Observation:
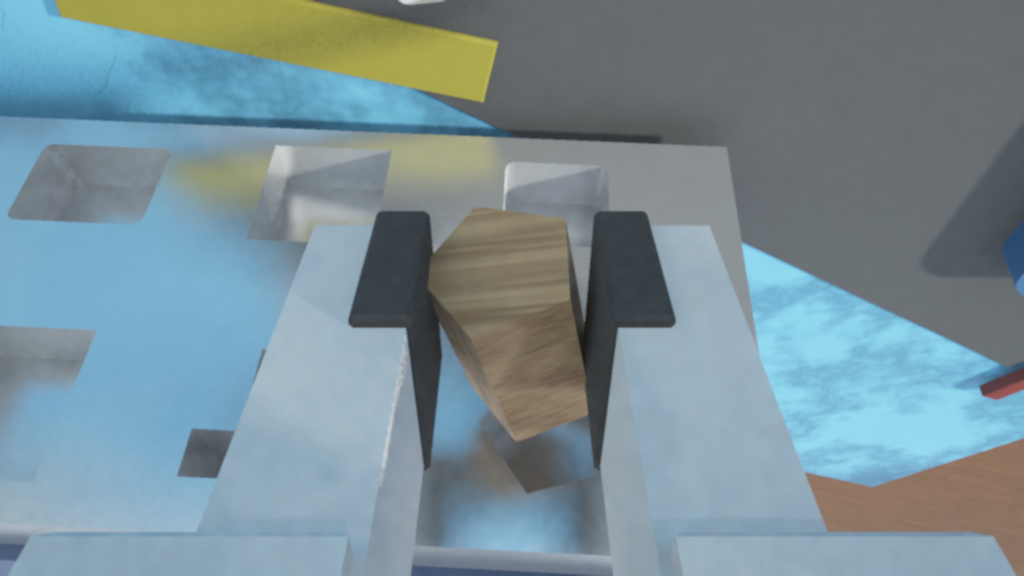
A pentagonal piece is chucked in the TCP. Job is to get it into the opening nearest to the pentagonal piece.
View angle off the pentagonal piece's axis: 28°
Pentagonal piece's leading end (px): (536, 380)
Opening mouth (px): (552, 425)

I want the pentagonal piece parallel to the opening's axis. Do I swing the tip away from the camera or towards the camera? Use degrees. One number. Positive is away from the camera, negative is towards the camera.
+1

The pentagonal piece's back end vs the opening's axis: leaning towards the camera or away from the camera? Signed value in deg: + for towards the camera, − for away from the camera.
-1
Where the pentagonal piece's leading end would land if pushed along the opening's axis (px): (534, 408)

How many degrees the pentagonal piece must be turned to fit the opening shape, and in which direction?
3° clockwise

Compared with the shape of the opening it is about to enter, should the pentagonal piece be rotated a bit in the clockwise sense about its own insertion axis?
Yes
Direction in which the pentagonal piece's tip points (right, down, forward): [0.18, 0.56, 0.81]

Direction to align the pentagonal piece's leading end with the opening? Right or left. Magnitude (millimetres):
Right, 3.5 mm

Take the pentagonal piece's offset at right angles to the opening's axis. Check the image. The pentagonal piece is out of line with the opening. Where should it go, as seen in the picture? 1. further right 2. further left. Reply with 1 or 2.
1
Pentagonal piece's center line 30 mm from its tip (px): (501, 273)
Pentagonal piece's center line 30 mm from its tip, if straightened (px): (545, 278)
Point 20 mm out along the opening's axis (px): (559, 375)

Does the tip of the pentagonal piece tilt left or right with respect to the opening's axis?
Right

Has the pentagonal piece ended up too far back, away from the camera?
Yes

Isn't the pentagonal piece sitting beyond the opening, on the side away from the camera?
Yes
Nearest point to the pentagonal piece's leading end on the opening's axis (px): (556, 399)
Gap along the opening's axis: 11.1 mm
